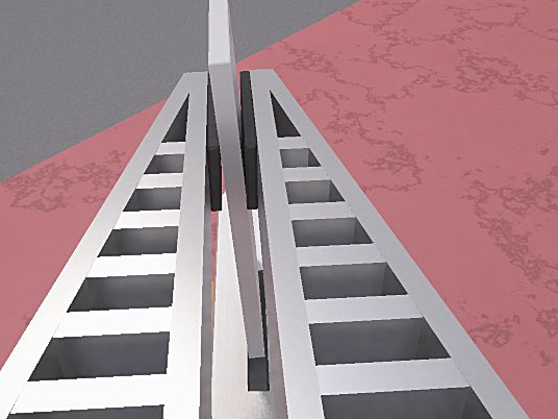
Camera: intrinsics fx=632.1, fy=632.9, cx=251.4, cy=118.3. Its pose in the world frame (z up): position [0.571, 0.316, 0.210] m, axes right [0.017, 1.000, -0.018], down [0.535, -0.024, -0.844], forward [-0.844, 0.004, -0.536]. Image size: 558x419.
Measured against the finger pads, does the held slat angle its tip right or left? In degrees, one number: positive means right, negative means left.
4
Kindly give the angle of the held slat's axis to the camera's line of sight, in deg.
41°
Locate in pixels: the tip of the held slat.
(252, 298)
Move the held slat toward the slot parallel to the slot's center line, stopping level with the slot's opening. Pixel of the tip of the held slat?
(253, 304)
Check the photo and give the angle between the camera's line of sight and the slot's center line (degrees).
40°
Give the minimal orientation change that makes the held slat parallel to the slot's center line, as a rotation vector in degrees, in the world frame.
[-4, -1, 0]
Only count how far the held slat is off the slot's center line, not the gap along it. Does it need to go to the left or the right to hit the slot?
right
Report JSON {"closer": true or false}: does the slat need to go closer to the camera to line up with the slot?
{"closer": true}
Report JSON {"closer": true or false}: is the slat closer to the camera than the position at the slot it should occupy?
{"closer": false}
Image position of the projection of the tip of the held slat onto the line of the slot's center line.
(256, 318)
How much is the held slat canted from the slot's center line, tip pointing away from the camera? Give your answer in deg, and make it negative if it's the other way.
1
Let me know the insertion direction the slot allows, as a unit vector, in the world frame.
[0.00, 0.00, -1.00]
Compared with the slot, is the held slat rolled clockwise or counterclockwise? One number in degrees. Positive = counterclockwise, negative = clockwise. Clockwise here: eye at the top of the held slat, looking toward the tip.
2
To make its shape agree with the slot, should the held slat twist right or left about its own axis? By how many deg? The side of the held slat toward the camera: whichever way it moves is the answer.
Left, 2°
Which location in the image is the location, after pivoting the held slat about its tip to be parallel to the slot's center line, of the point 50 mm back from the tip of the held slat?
(248, 128)
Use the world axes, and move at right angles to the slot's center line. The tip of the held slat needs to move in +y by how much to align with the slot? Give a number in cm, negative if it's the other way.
0.08
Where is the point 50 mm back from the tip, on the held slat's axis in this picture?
(232, 130)
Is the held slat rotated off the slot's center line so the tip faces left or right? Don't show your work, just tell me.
Right
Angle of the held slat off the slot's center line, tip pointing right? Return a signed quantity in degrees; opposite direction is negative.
4
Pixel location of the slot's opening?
(256, 324)
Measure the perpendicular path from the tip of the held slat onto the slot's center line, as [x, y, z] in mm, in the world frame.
[6.1, 0.8, 0.0]
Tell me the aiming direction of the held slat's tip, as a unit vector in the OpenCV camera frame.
[0.08, 0.83, 0.54]
